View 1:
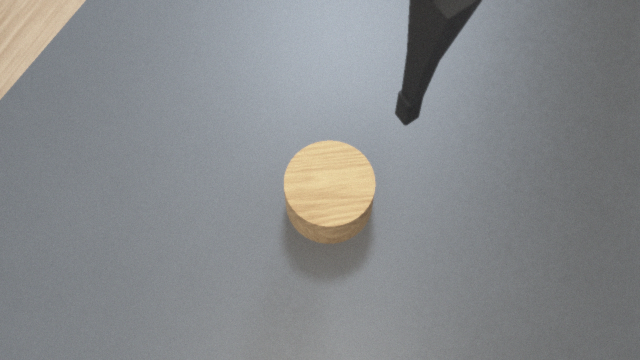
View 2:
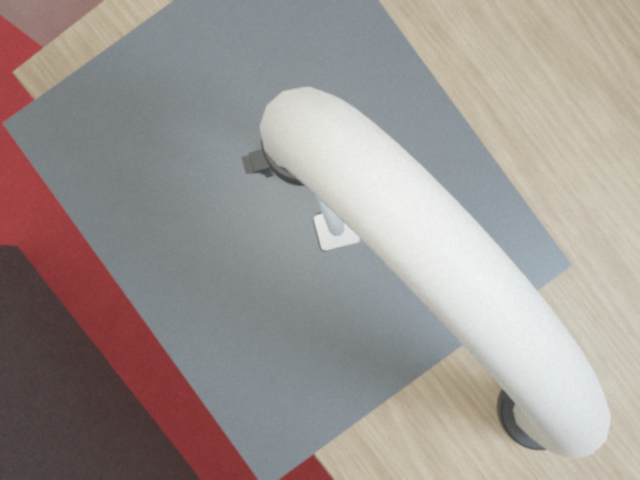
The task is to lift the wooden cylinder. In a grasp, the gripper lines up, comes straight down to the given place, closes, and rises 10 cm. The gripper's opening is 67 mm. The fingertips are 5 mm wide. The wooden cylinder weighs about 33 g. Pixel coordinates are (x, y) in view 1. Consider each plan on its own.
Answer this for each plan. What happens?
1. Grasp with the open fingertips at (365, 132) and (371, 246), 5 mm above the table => A finger catches its edge, and pushes it aside.
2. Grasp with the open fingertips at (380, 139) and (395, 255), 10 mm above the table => The fingers miss it, and close on air.
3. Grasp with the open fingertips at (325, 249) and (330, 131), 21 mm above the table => It's held firmly, and lifts cleanly.
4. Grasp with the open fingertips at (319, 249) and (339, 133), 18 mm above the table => It's held firmly, and lifts cleanly.
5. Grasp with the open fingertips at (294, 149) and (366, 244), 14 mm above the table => It's held firmly, and lifts cleanly.
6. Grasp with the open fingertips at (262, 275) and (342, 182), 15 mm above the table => A finger hits the wooden cylinder on the way in.
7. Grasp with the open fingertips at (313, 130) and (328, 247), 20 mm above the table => It's held firmly, and lifts cleanly.
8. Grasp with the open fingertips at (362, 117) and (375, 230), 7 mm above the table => A finger catches its edge, and pushes it aside.
